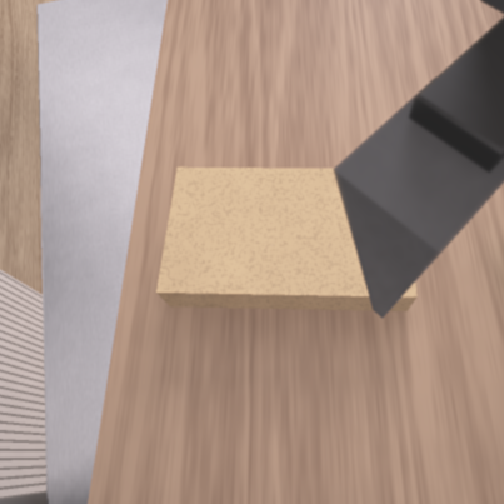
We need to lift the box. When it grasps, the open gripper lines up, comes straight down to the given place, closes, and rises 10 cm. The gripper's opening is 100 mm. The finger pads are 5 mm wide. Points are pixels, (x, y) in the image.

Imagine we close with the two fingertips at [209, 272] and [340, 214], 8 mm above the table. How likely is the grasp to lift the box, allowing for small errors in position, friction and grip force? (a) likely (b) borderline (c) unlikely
c
